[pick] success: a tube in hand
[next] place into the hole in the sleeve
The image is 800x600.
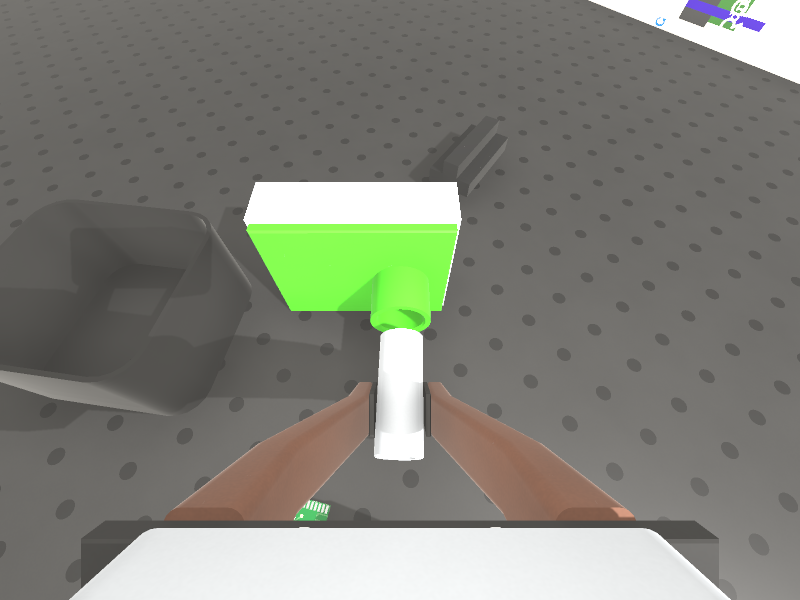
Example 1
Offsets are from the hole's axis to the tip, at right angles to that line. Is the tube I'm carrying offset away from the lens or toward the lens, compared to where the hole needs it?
It's offset away from the lens.
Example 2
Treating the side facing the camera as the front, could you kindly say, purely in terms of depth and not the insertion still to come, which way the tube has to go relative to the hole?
Toward the front
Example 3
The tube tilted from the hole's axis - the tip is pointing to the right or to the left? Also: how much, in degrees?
Right, 1°
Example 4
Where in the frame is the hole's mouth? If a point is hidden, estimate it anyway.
(400, 321)
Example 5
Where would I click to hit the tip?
(401, 337)
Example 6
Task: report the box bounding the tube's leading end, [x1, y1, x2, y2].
[380, 328, 422, 345]
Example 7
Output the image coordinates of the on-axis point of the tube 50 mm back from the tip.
(399, 431)
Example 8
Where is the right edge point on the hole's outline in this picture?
(423, 321)
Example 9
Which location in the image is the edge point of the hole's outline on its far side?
(400, 331)
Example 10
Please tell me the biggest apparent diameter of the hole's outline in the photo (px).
46 px
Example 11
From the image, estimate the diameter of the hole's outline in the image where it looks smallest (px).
21 px
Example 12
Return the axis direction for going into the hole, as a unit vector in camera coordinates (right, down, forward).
[0.00, -0.85, 0.52]
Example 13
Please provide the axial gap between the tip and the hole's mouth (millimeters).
8.1 mm
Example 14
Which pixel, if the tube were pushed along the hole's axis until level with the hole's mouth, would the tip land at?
(401, 324)
